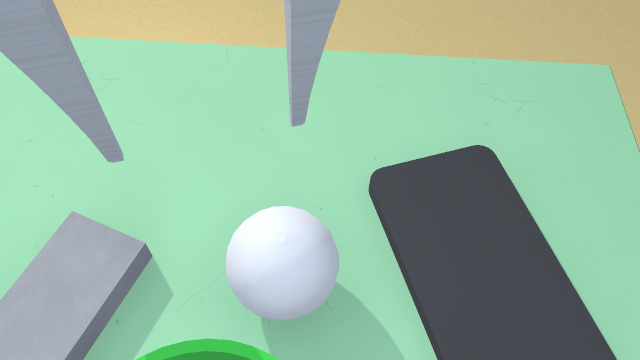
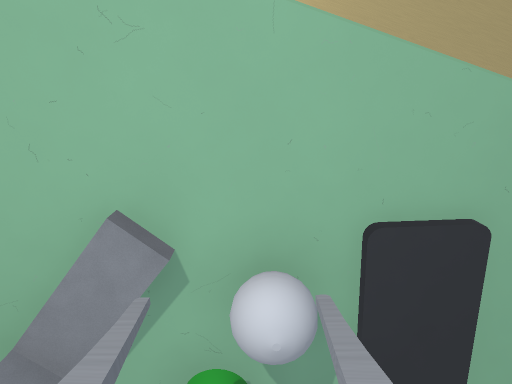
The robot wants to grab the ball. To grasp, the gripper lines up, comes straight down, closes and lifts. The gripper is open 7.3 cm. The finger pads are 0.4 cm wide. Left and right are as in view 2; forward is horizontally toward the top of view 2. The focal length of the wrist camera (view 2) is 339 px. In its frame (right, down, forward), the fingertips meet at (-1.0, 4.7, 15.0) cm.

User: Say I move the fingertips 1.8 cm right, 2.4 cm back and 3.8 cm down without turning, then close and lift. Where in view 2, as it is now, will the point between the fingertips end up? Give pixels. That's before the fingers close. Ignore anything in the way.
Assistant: (269, 298)

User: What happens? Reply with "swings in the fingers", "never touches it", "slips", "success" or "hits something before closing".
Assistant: slips

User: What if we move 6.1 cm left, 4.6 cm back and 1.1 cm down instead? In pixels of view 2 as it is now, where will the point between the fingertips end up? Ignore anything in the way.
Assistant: (115, 365)

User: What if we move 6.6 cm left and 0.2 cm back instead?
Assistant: (82, 303)

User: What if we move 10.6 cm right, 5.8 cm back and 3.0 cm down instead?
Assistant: (421, 356)

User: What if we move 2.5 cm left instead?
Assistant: (175, 299)

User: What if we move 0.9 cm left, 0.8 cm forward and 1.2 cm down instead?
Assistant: (214, 268)

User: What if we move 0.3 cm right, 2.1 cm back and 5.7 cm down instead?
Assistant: (243, 275)

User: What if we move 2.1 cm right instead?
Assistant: (281, 298)

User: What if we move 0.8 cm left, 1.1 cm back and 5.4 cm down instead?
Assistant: (224, 264)
